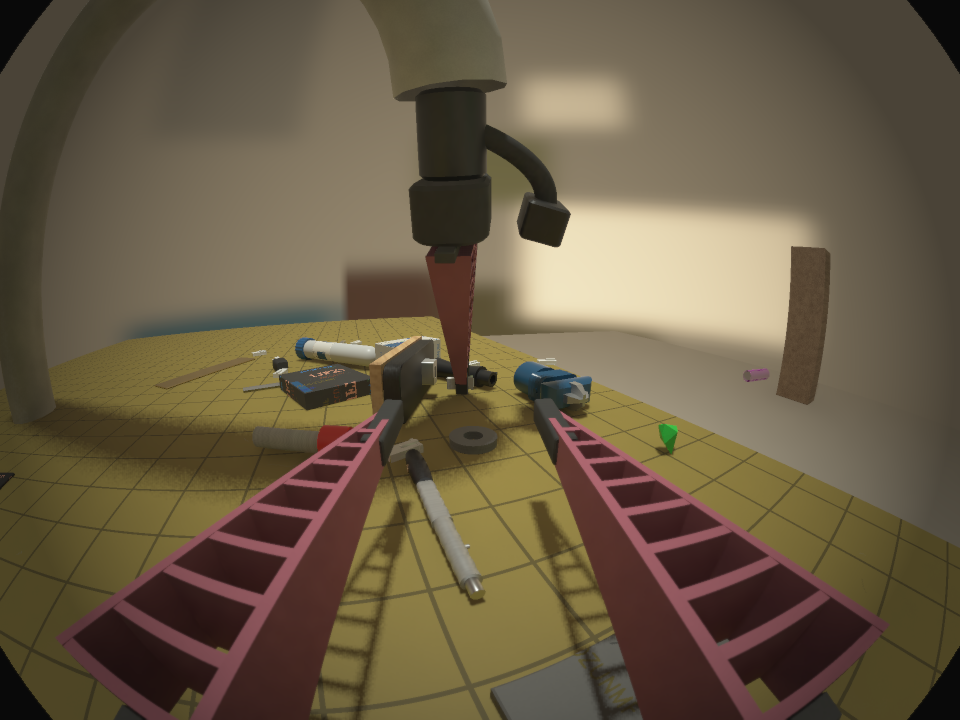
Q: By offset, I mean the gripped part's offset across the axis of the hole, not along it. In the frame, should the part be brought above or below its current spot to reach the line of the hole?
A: Above
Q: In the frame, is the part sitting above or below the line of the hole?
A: Below
